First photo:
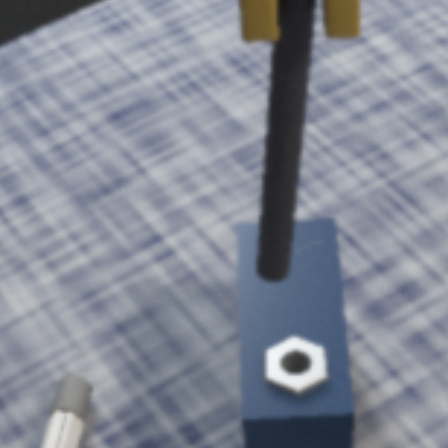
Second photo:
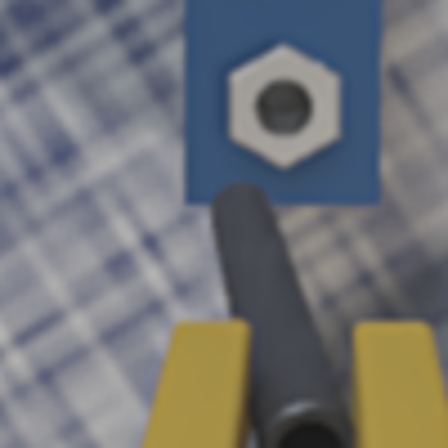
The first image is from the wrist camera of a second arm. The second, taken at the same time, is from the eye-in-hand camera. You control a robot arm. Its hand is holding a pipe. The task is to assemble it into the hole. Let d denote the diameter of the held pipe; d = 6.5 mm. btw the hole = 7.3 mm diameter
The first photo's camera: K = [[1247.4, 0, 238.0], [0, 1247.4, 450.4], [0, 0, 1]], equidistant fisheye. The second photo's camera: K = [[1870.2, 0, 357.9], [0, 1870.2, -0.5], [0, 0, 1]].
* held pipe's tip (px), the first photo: [272, 269]
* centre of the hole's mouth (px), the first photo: [295, 362]
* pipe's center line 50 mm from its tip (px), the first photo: [290, 62]
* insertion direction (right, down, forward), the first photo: [0.06, 0.56, 0.83]
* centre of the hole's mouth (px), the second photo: [283, 107]
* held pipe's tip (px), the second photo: [241, 213]
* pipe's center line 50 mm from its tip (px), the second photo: [281, 353]
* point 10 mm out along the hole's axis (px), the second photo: [282, 121]
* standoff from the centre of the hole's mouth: 35.8 mm
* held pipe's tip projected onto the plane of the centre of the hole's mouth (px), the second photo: [252, 150]
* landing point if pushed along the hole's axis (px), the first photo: [279, 382]
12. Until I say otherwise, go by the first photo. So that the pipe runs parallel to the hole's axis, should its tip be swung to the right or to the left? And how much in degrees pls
right, 6°
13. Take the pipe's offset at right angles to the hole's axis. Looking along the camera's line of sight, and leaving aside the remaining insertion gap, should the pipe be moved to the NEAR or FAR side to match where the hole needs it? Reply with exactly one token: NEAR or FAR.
FAR
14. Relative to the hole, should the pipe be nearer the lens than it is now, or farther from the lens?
Farther
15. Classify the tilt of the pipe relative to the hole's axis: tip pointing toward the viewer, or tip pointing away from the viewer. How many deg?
0°
